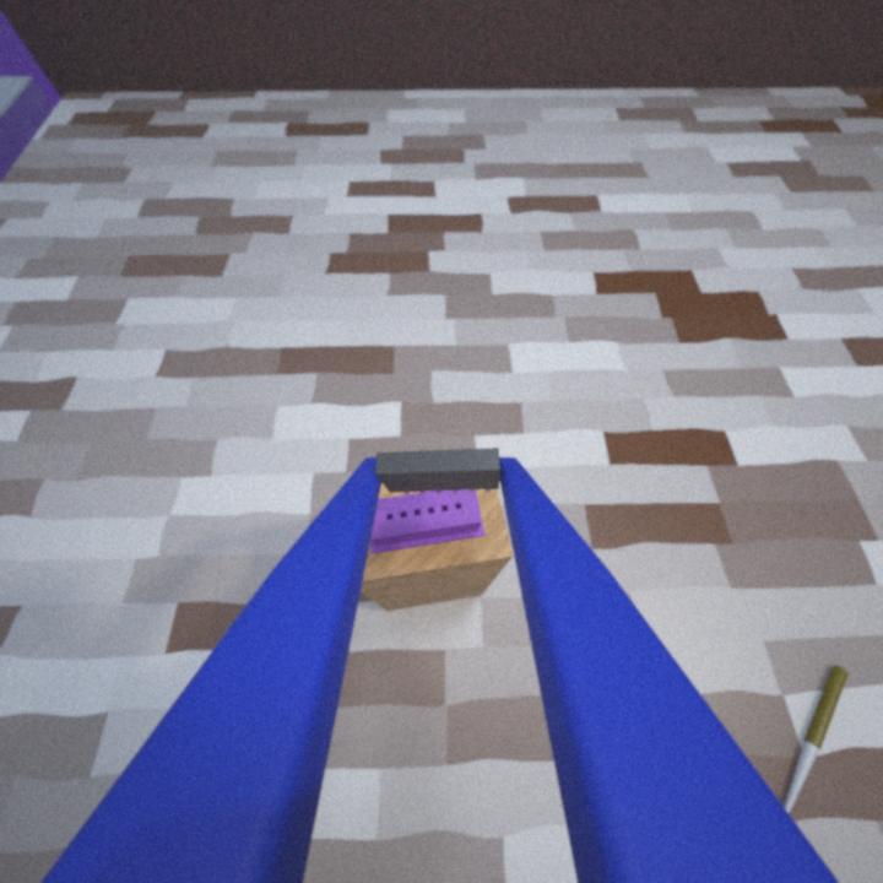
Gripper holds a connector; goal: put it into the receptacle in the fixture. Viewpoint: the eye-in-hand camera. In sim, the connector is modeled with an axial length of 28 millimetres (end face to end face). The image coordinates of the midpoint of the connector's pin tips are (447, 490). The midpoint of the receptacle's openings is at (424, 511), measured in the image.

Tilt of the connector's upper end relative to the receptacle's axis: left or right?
left
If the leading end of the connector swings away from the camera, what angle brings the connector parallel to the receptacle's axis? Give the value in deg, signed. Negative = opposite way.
-4
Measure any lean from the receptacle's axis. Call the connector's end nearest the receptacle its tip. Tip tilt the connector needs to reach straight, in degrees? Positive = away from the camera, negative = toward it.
-4°
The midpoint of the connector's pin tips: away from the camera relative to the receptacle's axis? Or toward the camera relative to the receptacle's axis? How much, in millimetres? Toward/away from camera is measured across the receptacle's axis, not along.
0.8 mm toward
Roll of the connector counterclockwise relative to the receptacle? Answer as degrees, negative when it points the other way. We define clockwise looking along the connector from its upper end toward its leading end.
-9
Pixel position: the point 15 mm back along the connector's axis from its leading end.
(442, 476)
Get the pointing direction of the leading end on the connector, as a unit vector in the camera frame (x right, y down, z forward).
[0.10, 0.37, 0.92]
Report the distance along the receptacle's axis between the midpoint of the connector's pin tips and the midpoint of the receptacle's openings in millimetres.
23.2 mm
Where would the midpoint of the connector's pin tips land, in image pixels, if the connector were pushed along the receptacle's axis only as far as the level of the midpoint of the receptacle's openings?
(445, 512)
